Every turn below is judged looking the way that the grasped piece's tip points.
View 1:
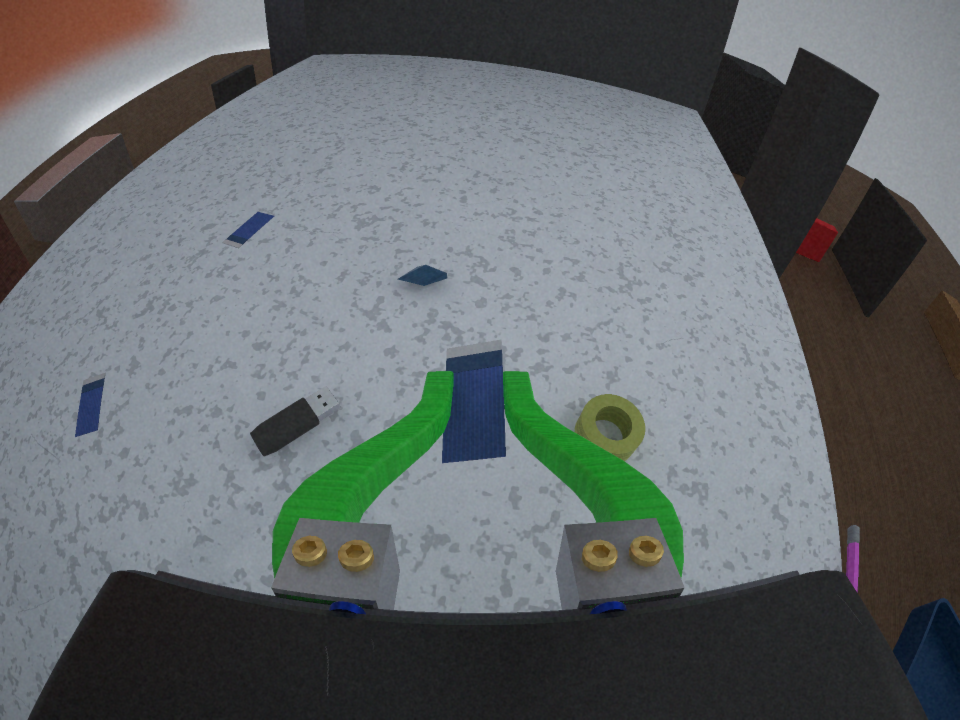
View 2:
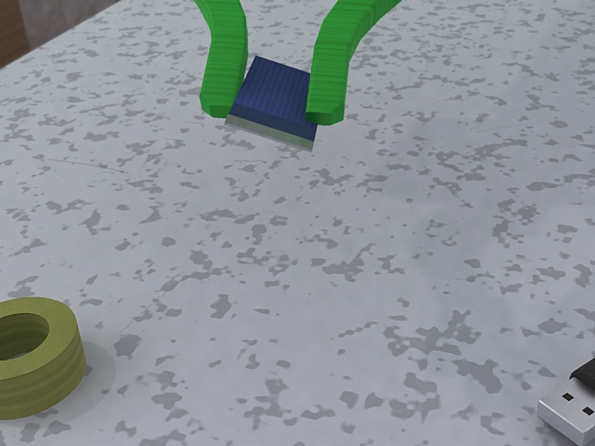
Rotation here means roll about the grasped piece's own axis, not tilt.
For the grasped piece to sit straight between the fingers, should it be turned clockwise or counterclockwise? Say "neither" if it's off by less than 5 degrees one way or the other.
clockwise
